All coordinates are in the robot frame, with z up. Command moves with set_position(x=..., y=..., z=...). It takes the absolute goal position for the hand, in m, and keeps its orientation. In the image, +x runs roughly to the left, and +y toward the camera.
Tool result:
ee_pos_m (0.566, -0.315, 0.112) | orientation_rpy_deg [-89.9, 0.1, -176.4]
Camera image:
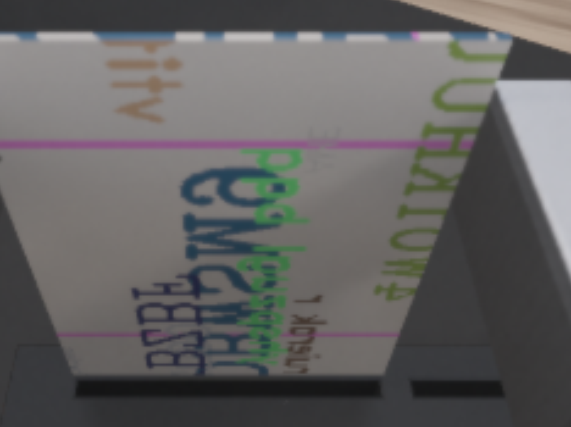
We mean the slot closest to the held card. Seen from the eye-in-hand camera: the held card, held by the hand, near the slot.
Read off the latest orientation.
[-89.9, 0.1, -176.4]
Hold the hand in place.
set_position(x=0.566, y=-0.315, z=0.112)
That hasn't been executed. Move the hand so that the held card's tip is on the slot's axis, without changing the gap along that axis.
set_position(x=0.566, y=-0.315, z=0.112)
